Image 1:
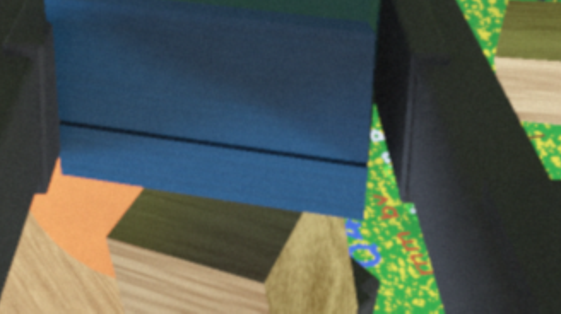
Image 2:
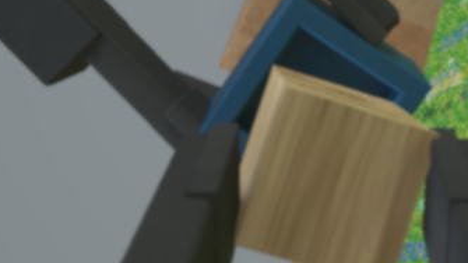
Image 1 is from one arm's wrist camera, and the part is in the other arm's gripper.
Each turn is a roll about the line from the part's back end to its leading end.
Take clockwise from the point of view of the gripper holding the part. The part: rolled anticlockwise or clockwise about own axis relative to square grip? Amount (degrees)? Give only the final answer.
Clockwise, 17 degrees
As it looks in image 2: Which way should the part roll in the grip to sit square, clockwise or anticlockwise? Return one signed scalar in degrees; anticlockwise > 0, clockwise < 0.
+17
